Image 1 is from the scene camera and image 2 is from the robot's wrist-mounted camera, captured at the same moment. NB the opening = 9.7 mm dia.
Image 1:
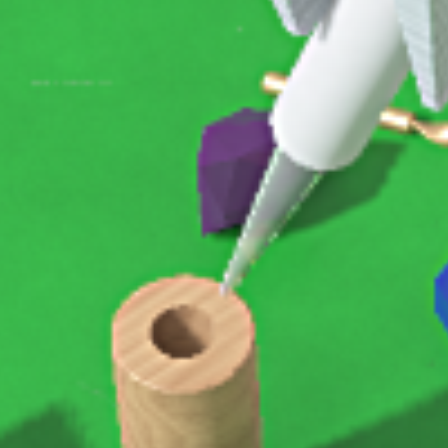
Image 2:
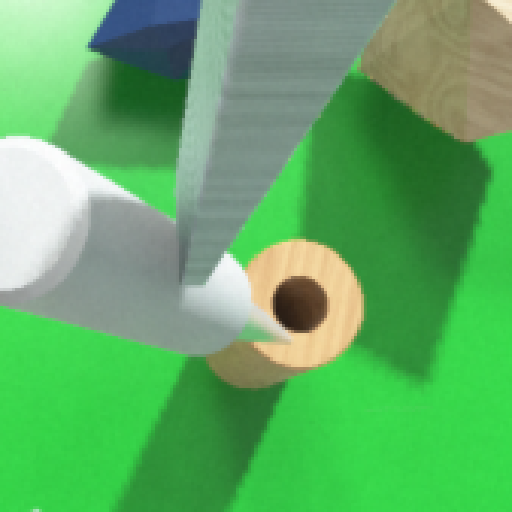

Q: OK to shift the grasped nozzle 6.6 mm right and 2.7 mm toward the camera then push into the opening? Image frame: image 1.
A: Not yet. That move goes the wrong way. Tilt the grasped nozzle's tail end 15 degrees left and 14 degrees away from the camera, pivoting on its leading end. Move the grasped nozzle 6.6 mm left and 2.7 mm toward the camera. Then guide it straight in.
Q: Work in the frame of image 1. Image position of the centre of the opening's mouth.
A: (182,331)
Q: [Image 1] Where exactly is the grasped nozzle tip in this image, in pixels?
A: (224,292)
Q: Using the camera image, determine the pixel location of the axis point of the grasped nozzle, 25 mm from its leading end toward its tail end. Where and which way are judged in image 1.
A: (266,219)
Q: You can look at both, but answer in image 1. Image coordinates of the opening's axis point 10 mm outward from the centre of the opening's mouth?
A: (179,289)
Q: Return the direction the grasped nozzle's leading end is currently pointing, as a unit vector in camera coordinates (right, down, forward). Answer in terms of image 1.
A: [-0.22, 0.55, 0.80]
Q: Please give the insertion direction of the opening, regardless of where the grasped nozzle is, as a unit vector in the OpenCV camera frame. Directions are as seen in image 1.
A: [0.05, 0.74, 0.67]
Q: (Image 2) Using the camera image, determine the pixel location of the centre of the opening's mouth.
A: (300,304)
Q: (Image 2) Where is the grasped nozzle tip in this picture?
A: (287,340)
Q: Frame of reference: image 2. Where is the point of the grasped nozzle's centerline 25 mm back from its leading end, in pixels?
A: (252,325)
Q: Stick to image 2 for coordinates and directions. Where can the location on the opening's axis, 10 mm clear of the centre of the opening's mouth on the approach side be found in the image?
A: (311,296)
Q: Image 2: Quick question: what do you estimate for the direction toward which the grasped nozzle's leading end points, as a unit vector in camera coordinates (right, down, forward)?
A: [0.35, 0.00, 0.94]
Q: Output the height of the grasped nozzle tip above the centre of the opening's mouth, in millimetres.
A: 4.9
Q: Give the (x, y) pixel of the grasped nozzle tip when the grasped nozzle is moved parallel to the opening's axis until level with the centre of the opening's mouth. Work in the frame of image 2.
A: (282,343)
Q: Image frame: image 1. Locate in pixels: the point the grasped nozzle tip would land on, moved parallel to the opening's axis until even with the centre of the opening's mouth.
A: (226,313)
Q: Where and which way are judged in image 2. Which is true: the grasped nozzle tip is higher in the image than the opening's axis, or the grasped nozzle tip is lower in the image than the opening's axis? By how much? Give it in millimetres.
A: 6.4 mm lower
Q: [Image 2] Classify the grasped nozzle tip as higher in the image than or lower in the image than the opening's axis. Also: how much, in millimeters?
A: 6.4 mm lower
